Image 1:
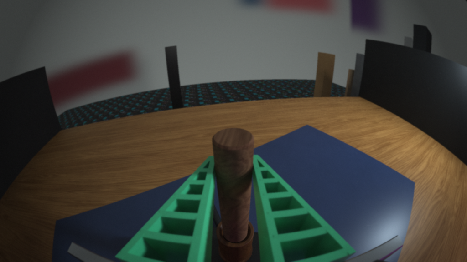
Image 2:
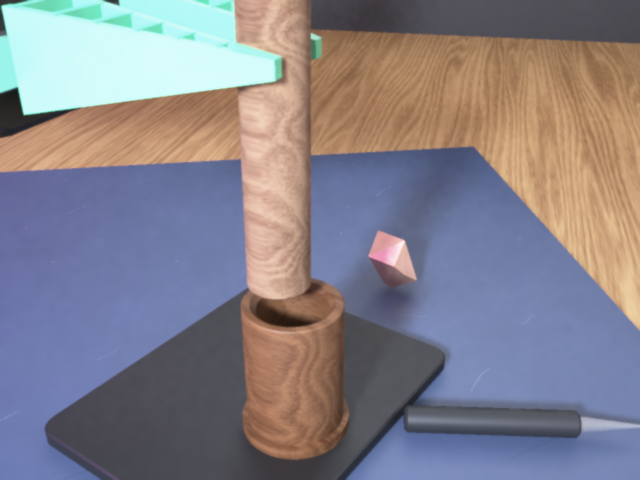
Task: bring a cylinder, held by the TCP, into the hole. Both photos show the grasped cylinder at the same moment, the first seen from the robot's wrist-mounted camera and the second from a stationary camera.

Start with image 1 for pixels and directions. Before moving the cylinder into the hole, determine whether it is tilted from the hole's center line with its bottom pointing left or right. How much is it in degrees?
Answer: 0.0°
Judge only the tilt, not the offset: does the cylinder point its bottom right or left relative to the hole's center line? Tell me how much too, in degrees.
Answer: 0.0°
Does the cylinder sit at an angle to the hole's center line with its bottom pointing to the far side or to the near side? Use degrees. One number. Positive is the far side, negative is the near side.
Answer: -0.7
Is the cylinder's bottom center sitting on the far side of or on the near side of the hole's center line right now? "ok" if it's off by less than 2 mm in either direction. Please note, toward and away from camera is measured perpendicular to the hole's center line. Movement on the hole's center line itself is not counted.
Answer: near side
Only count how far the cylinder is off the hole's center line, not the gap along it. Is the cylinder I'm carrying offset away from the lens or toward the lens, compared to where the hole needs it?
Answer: It's offset toward the lens.
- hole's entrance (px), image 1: (235, 230)
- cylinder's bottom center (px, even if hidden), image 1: (235, 232)
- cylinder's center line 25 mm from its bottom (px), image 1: (234, 217)
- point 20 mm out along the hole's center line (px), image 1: (234, 219)
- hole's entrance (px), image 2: (292, 302)
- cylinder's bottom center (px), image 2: (279, 284)
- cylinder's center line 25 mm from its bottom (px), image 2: (277, 216)
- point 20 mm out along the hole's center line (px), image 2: (291, 249)
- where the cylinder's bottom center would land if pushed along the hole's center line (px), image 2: (279, 299)
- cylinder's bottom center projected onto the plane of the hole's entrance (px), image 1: (235, 235)
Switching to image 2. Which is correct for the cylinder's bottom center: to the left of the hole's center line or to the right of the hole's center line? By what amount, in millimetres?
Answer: 4.2 mm left
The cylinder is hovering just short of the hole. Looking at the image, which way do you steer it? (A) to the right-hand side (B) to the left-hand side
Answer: A
